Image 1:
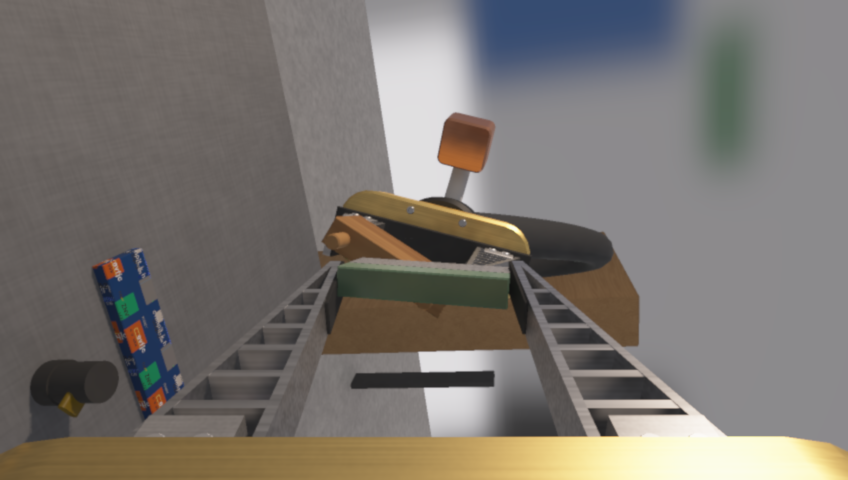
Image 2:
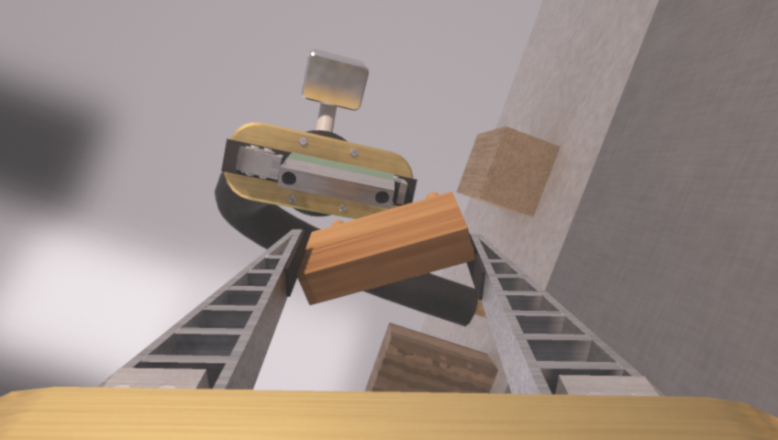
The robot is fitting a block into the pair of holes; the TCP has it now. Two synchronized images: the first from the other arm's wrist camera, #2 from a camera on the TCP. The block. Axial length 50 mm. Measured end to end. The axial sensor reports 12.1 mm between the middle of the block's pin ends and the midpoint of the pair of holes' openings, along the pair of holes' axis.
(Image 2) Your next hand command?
Roll the block 29° clockwise, as seen from its tail end. Shift the block 23 mm left and 2 mm toward the camera. Then slide it straight in.
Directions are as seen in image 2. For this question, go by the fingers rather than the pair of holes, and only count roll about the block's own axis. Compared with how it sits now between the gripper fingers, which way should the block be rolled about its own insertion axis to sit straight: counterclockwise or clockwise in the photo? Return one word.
clockwise
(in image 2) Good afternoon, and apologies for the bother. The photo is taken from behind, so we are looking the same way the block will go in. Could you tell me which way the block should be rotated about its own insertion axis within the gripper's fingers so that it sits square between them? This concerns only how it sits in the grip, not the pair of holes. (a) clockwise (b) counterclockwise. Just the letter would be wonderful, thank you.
a
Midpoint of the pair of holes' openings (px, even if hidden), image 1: (433, 275)
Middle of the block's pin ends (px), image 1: (377, 272)
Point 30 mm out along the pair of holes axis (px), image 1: (444, 265)
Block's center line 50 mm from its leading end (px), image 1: (403, 258)
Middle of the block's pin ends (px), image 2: (385, 212)
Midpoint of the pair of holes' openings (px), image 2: (336, 188)
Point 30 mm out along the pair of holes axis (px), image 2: (327, 212)
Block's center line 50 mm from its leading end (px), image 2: (385, 267)
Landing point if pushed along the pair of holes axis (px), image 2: (385, 202)
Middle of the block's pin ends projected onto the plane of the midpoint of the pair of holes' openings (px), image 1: (368, 276)
